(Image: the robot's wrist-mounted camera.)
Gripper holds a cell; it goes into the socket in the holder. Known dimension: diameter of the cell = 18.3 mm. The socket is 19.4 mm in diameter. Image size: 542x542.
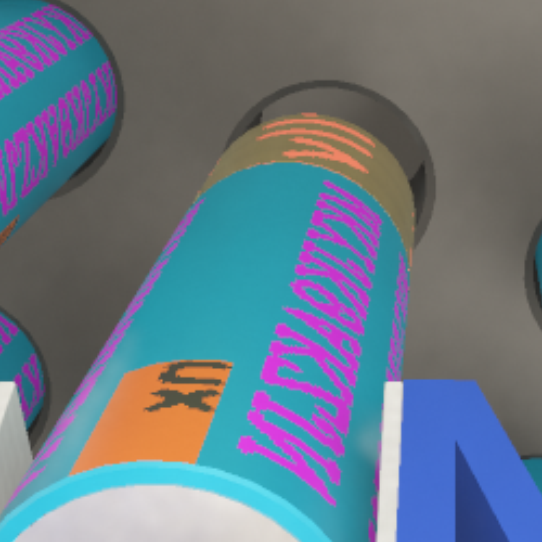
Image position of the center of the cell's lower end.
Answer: (309, 215)
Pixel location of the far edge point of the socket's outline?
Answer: (298, 276)
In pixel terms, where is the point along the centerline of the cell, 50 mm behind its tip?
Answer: (217, 493)
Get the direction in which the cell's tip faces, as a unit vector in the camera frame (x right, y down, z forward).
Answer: [0.00, -0.24, 0.97]
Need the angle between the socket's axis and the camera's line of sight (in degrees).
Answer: 16°
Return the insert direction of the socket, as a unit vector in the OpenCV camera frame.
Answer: [0.00, -0.23, 0.97]
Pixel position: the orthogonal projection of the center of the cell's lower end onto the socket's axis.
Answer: (310, 238)
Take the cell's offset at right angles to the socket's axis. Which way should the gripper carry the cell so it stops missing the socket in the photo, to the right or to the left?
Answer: It should carry it to the right.
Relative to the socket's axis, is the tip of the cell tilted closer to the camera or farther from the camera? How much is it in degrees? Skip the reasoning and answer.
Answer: closer, 1°
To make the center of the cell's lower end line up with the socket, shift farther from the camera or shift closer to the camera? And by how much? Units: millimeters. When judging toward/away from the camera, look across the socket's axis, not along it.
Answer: farther, 1.9 mm
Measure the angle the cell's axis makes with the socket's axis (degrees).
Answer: 1°
